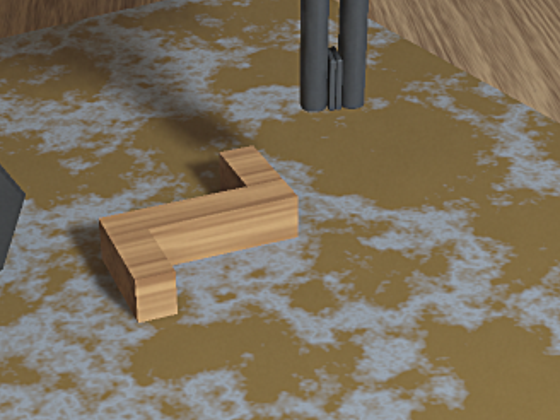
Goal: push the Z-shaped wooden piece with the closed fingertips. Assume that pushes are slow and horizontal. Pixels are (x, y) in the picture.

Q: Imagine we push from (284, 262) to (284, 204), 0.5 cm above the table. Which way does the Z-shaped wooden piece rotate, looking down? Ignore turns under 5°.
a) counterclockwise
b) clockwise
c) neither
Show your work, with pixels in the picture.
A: In the picture, it goes mostly up.
The center of mass is at (199, 227). Projected to the push's height, it's at (200, 238).
The push's line passes right of the center of mass.
Pushing up, right of the center of mass, turns it counterclockwise.
Answer: a
